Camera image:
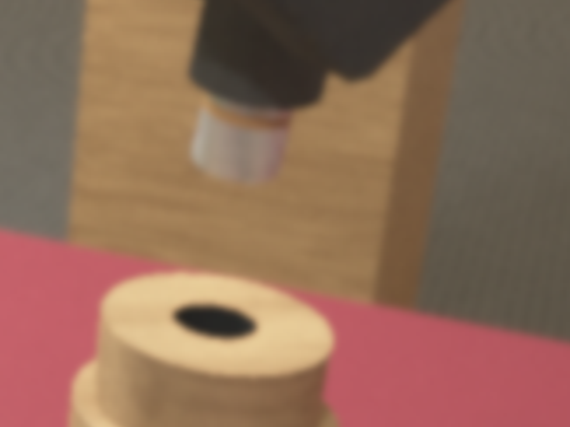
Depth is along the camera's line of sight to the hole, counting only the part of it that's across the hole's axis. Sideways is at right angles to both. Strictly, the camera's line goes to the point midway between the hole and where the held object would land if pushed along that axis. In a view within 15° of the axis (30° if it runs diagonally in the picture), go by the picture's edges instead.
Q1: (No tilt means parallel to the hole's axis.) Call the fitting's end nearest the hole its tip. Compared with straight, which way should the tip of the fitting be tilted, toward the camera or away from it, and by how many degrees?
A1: Toward the camera, 5°

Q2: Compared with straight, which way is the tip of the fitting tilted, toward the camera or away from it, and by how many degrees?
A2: Away from the camera, 5°

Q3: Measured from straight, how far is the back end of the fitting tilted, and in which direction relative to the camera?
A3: 5°, toward the camera

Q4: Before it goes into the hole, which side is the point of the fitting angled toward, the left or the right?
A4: It's angled toward the left.

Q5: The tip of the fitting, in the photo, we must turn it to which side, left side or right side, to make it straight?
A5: right

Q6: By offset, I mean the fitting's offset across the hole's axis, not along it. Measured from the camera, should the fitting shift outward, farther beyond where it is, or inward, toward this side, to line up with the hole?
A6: Outward

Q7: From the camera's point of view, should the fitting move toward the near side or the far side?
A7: Toward the far side.
